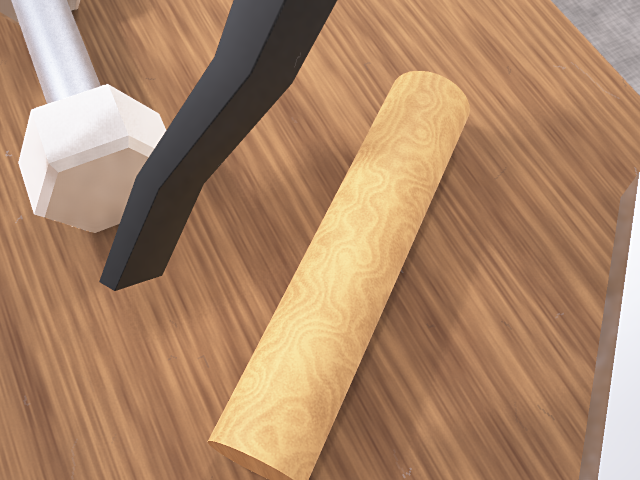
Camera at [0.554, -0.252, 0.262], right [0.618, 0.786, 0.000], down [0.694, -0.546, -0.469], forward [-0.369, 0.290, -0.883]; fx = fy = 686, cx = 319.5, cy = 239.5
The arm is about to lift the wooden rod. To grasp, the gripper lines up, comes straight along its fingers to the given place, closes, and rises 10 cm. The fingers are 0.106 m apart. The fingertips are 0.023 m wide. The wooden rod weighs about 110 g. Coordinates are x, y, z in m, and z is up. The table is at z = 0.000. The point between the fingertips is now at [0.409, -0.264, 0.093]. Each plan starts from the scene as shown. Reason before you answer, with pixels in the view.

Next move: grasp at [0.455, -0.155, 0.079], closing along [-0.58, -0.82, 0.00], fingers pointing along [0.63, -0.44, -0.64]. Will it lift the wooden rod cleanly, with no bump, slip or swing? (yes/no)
Open fingertips: [204, 136] and [525, 123]
Their height above the table: 0.079 m
Way in: clear.
Between the pads: nothing. They close 0.044 m to the side of it.
Answer: no

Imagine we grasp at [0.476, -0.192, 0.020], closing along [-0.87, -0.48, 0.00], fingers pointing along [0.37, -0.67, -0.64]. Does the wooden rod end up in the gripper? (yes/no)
Open fingertips: [193, 261] and [451, 362]
Their height above the table: 0.020 m
Way in: clear.
The fingers overlap it by 0.039 m from their tips.
Width at the pads: 0.036 m
Once gripped, the pads press on it head-on.
Weight: about 110 g
Center of mass: [354, 259]
The pads can hold that.
Answer: yes
